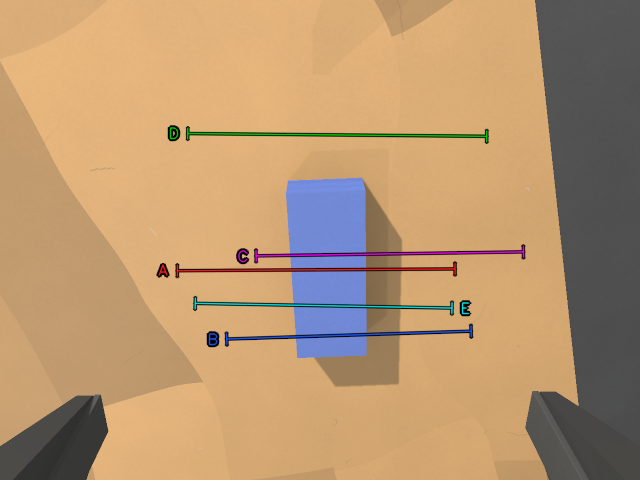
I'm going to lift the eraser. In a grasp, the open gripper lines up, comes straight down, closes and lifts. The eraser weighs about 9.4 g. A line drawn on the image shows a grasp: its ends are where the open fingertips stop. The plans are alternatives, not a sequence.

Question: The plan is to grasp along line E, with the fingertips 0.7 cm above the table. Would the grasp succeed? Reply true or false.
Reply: true

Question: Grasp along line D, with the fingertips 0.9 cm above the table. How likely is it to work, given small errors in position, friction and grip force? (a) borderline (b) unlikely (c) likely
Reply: b

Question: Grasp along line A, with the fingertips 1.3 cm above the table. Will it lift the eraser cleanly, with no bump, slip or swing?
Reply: No
